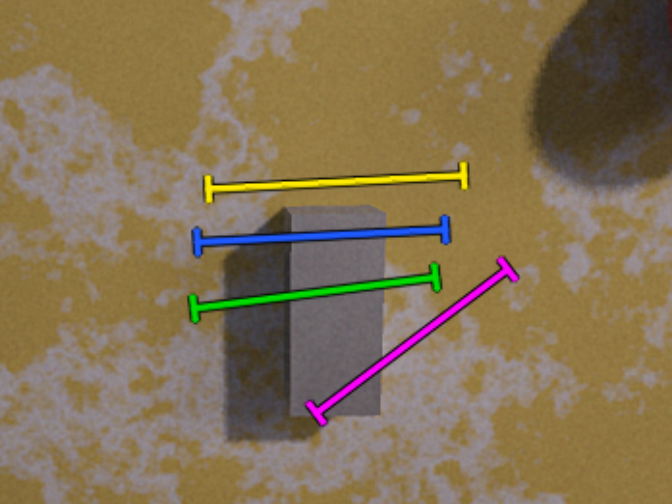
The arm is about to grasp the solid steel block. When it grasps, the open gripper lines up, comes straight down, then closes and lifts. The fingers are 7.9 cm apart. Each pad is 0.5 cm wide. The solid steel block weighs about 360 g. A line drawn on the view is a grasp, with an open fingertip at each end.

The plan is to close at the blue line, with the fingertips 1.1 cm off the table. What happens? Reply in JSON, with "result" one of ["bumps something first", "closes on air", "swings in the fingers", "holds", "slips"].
{"result": "holds"}
